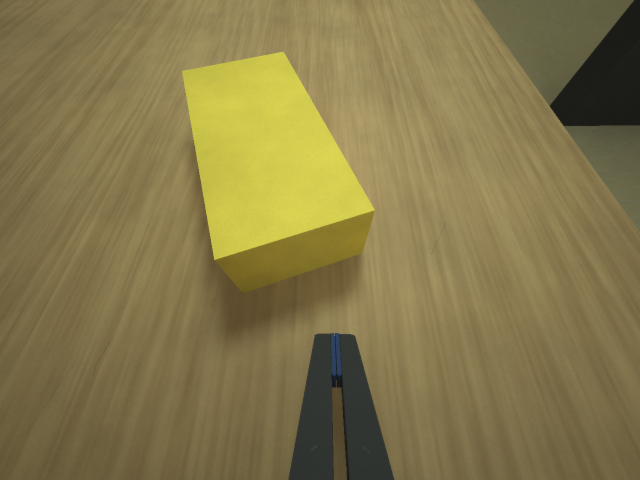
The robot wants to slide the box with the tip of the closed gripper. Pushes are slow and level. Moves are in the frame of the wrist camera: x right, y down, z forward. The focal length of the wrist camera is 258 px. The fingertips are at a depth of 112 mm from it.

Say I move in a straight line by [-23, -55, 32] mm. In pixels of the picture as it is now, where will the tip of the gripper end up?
[289, 217]

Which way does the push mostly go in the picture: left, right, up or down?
up

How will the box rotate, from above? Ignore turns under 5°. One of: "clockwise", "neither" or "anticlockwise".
neither
